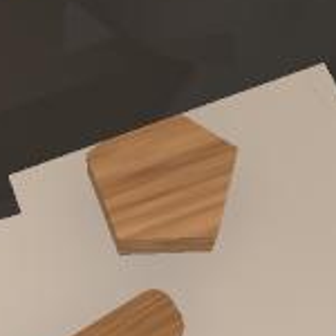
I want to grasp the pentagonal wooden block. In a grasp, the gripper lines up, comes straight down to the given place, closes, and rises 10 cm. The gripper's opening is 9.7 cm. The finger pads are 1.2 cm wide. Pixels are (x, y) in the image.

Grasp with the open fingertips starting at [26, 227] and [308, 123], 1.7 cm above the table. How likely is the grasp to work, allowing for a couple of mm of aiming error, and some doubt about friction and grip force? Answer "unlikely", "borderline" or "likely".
borderline
